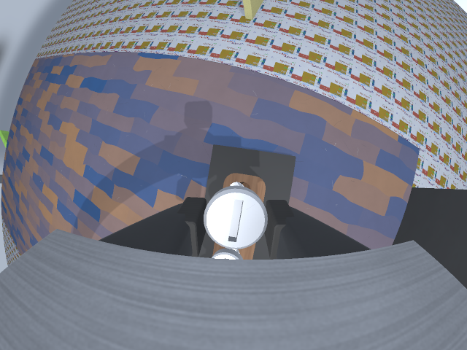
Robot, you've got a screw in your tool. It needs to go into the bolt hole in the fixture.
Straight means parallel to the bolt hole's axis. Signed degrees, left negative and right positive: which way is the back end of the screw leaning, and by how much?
+7.4°
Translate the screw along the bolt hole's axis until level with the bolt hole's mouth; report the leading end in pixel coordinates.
(237, 189)
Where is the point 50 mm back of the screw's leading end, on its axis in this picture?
(236, 200)
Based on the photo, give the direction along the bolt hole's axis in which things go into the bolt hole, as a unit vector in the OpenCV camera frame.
[0.15, 0.03, 0.99]
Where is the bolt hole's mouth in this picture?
(242, 190)
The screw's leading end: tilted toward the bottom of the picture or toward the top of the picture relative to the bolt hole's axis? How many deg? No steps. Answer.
up, 5.9°
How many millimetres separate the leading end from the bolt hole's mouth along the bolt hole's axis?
Can't tell exactly from nearly end-on: about 5 to 25 mm. A look from the side would help.
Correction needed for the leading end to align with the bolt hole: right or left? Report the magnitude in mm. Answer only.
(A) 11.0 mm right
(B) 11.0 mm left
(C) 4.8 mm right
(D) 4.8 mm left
C
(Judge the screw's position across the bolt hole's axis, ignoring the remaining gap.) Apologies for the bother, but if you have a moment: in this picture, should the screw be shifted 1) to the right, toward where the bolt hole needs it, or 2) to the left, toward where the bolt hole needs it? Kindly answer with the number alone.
1
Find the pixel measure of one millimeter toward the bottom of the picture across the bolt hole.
1.0
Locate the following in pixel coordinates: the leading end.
(236, 189)
